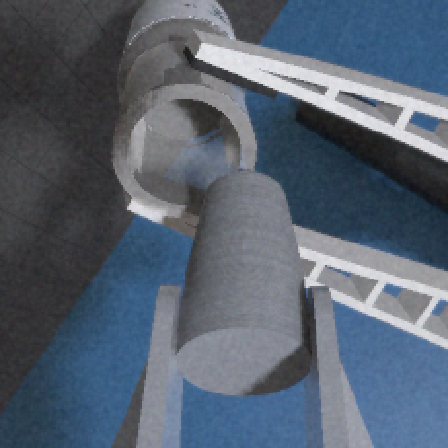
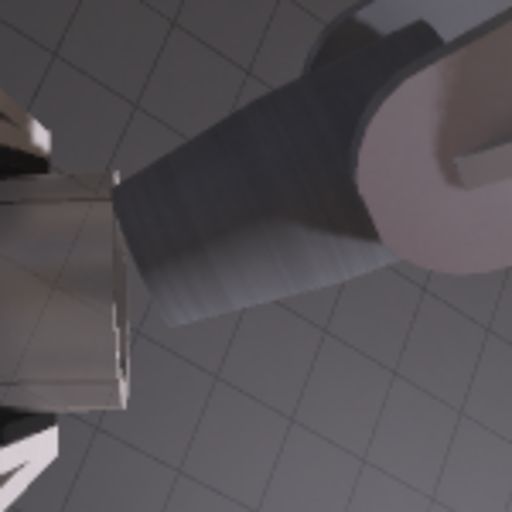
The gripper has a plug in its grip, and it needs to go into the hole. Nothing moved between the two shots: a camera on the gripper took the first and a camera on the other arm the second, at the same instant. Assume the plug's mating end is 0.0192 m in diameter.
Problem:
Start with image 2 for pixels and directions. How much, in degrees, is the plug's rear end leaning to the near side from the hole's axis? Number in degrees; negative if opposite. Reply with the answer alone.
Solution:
+5

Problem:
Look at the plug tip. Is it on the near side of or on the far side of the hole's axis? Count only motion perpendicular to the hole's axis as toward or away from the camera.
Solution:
Near side

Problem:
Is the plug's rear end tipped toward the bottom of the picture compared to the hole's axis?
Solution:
No

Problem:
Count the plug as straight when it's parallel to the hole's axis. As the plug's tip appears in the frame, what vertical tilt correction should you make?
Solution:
Tip tilted up
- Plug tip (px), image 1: (244, 201)
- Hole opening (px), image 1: (184, 153)
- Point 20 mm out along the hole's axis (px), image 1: (186, 202)
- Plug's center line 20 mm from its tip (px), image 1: (244, 292)
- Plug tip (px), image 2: (141, 257)
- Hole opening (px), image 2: (120, 289)
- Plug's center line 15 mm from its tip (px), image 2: (283, 195)
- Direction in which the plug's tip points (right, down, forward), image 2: [-0.90, 0.41, 0.15]
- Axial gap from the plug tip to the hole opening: 2.9 mm
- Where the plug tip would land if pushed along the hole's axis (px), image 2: (112, 257)
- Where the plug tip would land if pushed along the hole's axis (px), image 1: (243, 194)

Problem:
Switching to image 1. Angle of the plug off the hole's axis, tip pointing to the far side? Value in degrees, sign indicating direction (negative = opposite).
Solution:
-21

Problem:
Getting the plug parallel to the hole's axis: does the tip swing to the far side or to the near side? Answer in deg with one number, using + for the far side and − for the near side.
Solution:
+21
